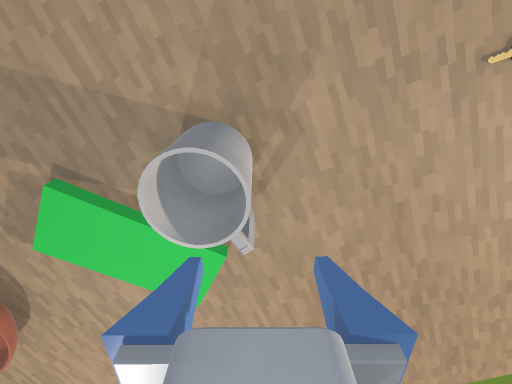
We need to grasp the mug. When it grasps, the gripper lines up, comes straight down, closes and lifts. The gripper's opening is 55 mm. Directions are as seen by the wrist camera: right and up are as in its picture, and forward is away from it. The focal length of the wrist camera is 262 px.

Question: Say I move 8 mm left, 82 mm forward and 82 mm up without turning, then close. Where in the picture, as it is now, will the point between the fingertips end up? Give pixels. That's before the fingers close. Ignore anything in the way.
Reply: [247, 133]

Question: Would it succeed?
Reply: No.
